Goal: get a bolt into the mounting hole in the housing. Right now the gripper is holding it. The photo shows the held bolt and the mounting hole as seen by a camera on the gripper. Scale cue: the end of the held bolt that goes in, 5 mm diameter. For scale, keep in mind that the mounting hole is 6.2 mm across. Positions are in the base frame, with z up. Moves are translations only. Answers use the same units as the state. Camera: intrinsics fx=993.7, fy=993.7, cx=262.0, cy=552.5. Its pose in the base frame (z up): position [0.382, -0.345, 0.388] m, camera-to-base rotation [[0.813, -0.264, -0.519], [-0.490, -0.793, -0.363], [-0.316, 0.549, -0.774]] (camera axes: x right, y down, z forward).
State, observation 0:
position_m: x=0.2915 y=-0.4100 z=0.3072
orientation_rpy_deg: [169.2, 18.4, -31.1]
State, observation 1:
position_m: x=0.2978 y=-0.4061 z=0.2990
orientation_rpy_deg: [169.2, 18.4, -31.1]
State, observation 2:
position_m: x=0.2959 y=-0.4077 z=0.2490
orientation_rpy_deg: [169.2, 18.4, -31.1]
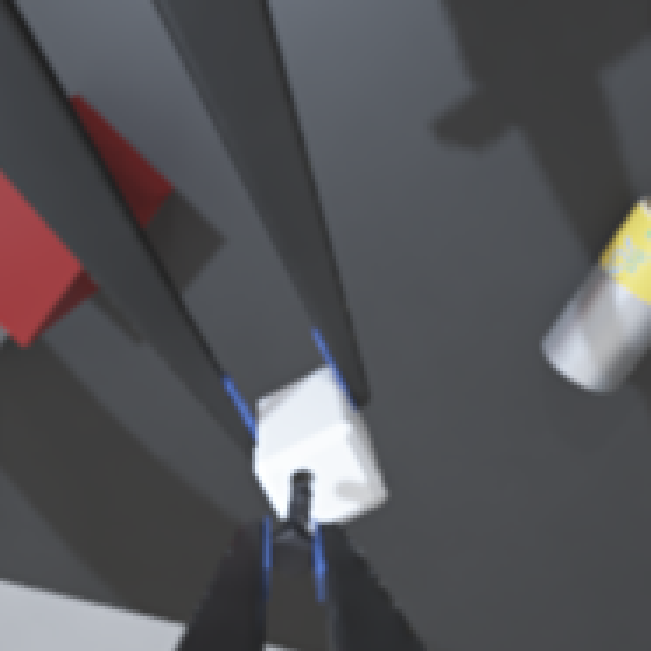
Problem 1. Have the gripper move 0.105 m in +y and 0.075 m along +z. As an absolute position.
x=0.2959 y=-0.3027 z=0.3240

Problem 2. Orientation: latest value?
[169.2, 18.4, -31.1]

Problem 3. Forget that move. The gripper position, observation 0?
x=0.2915 y=-0.4100 z=0.3072

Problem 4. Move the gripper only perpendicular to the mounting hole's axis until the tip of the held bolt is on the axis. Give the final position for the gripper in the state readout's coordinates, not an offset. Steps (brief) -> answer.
Now at x=0.2959 y=-0.4077 z=0.2490
Move by x=0.0002 y=-0.0007 z=-0.0001
x: 0.2959 + 0.0002 = 0.2961
y: -0.4077 - 0.0007 = -0.4084
z: 0.2490 - 0.0001 = 0.2489
So: x=0.2961 y=-0.4084 z=0.2489
